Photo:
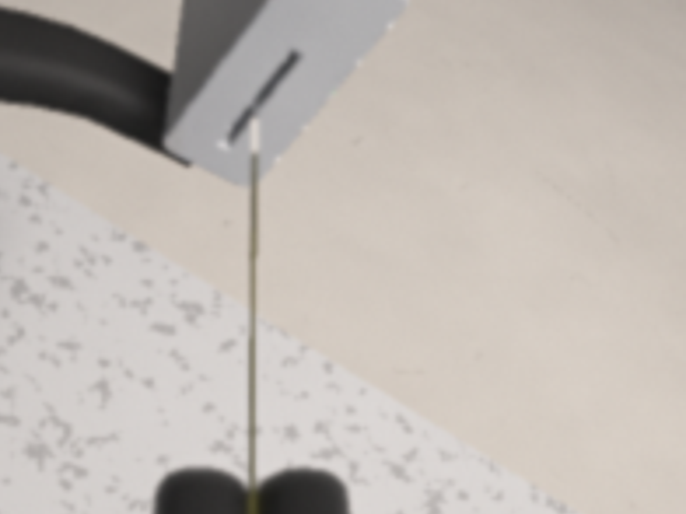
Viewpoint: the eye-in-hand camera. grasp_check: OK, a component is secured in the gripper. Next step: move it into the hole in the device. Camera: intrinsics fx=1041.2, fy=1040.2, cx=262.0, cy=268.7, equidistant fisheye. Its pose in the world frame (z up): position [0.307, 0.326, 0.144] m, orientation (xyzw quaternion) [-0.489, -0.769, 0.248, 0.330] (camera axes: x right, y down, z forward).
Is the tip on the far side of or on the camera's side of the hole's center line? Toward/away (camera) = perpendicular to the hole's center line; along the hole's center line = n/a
far side
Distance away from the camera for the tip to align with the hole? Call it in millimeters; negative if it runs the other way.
-1.6
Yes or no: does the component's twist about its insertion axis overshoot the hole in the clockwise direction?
No
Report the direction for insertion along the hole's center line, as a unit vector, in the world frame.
[-0.95, -0.32, 0.01]
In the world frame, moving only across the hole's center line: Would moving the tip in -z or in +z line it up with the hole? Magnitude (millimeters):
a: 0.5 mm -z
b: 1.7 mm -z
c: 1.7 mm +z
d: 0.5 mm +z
c
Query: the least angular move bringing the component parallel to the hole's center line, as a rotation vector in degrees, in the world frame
[0, 0, 0]
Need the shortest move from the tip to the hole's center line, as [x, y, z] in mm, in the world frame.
[0.0, 0.2, 1.7]
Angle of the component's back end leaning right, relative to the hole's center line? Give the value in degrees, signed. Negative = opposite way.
0
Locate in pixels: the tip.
(253, 153)
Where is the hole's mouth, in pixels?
(259, 101)
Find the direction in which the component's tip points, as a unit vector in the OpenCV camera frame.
[0.00, -0.69, 0.72]
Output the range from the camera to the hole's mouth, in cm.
12.8 cm
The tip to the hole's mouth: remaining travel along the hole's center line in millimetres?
8.4 mm
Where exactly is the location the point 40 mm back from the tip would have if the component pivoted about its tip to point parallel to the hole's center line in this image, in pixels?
(251, 426)
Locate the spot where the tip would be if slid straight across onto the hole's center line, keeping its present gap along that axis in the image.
(259, 142)
